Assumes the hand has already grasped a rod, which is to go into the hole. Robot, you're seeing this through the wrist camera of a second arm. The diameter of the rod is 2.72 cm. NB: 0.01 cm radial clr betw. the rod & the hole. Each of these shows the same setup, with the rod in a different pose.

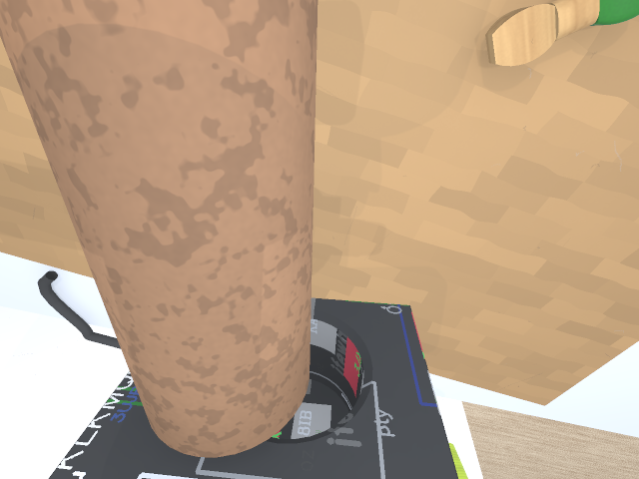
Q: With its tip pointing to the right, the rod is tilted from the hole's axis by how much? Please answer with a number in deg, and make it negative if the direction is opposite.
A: 0

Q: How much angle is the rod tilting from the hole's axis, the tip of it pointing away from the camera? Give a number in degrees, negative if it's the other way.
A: 0

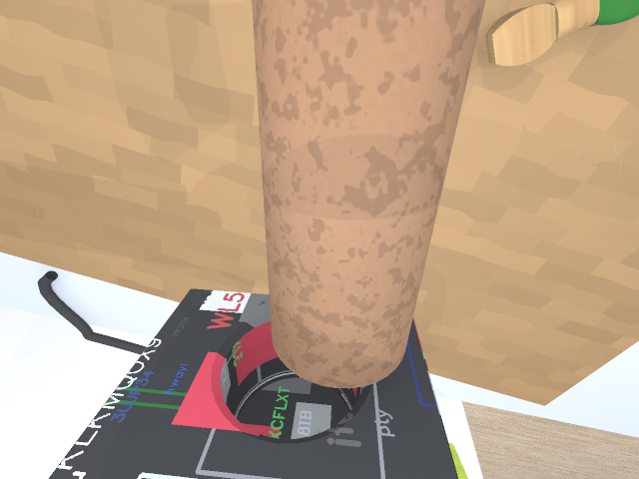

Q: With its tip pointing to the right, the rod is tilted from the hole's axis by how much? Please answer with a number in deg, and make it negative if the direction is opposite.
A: 0

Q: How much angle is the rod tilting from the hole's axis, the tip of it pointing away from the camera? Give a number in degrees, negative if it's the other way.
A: 0

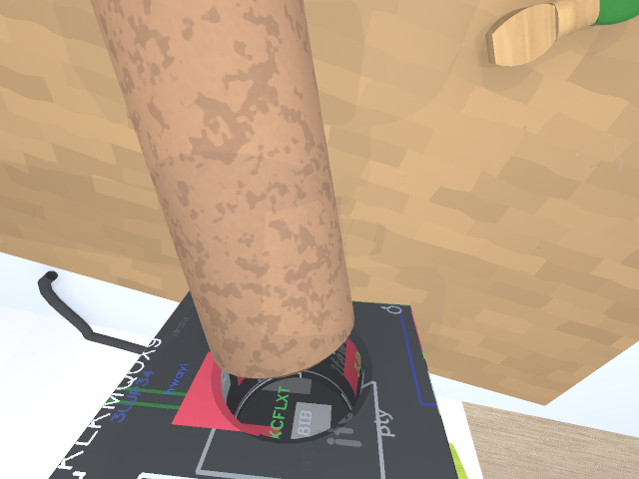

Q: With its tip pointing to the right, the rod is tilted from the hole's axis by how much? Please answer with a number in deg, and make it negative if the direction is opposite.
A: 11

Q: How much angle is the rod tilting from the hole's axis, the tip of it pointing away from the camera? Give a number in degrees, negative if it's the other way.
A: -11

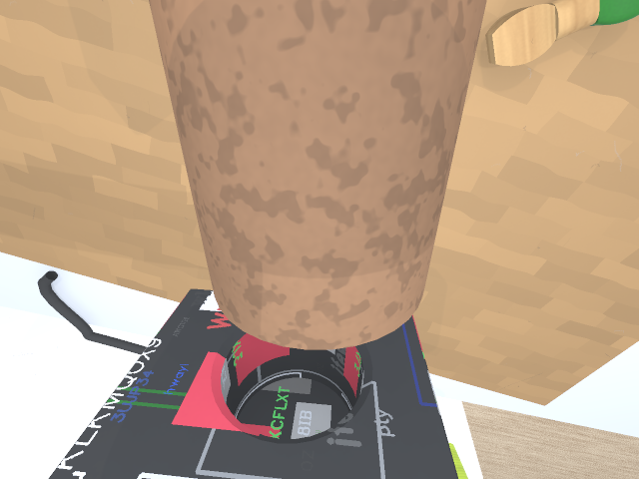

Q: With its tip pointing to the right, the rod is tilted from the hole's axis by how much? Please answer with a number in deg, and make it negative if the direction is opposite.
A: 2

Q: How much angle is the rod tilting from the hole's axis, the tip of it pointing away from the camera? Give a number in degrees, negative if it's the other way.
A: 2

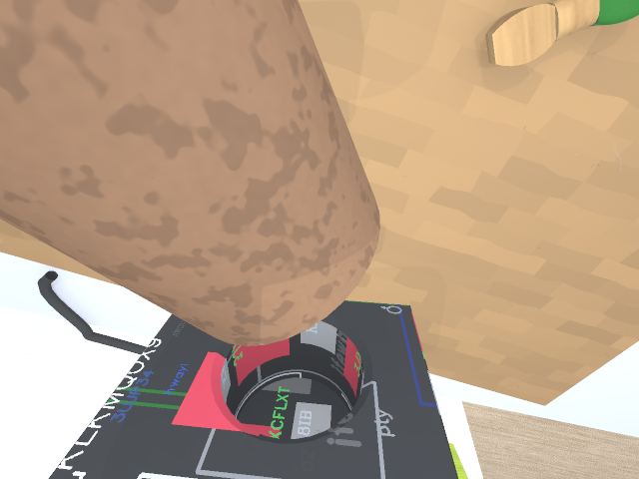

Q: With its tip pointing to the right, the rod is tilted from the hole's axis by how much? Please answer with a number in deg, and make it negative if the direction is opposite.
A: 27

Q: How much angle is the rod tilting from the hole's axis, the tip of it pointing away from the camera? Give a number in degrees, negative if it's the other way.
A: 20

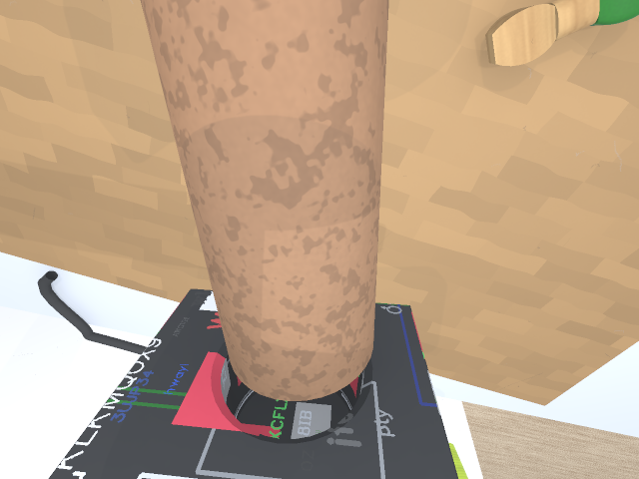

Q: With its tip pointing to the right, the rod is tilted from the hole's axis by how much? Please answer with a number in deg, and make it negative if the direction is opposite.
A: 4

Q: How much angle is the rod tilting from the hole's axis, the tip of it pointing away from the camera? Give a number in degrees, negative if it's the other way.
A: -2

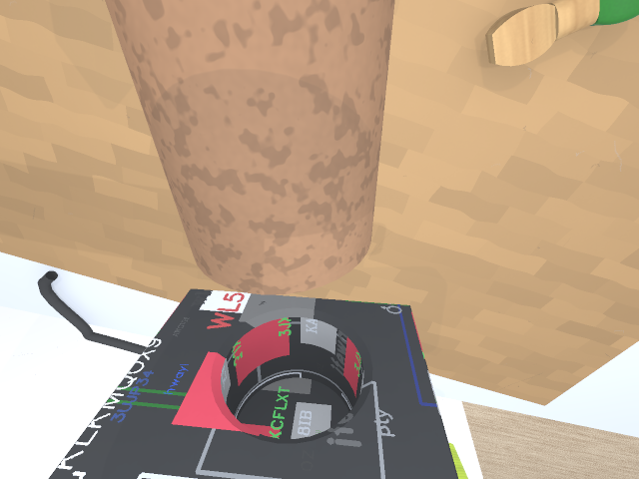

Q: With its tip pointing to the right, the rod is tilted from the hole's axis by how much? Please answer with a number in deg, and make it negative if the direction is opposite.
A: 4

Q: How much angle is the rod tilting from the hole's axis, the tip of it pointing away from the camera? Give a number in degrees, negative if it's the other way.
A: 8

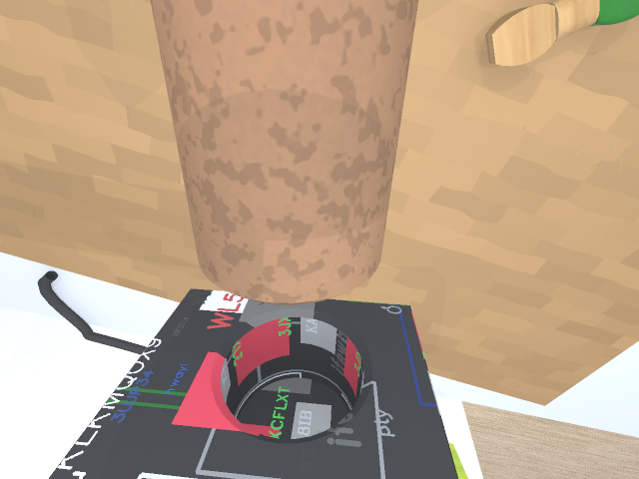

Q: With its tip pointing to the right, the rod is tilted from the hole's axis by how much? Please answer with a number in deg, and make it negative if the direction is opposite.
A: 0

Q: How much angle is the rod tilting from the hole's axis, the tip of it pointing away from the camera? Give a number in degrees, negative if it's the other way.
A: 0
